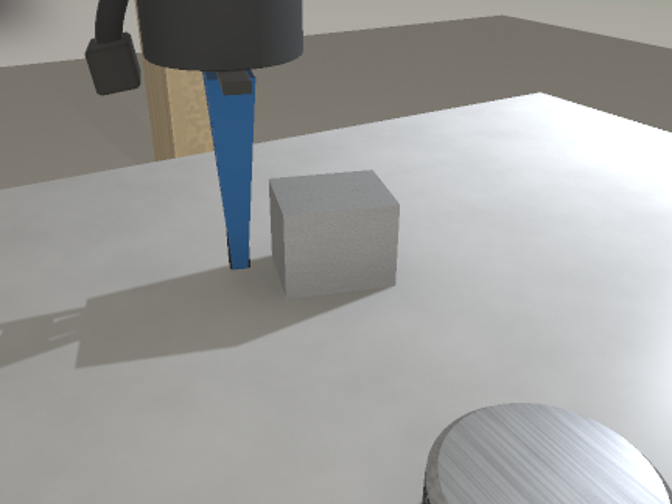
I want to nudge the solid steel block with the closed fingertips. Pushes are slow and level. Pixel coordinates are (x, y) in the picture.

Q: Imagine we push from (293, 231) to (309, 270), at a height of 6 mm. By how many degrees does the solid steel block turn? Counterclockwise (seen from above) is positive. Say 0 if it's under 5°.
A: 38

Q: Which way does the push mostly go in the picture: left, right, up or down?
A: down
